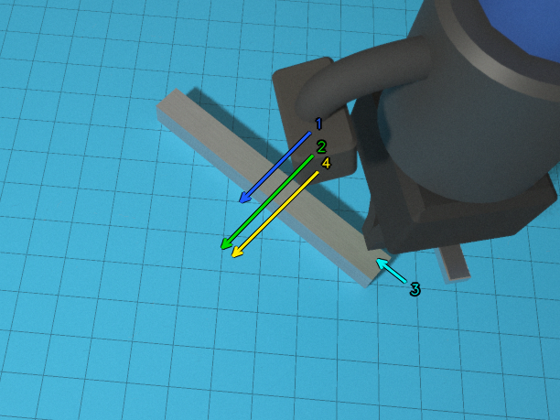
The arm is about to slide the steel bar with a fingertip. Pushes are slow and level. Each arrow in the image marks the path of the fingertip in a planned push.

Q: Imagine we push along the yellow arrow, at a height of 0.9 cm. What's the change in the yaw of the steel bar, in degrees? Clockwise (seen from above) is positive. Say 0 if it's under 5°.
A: 42
